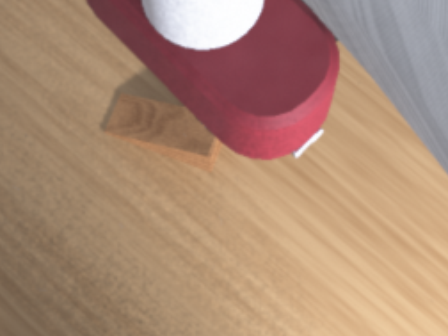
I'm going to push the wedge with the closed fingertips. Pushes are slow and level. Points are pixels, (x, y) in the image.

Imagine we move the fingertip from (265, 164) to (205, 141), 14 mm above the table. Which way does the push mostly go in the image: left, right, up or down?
left

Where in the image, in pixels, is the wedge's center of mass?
(179, 133)

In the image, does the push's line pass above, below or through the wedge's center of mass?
Through it

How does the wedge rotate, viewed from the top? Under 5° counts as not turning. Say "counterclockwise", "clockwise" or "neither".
neither
